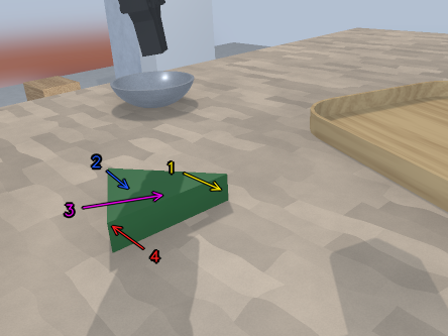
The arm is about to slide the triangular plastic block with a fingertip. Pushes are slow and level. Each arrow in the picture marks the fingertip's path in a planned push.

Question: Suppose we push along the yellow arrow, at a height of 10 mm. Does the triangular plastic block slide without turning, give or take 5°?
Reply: No
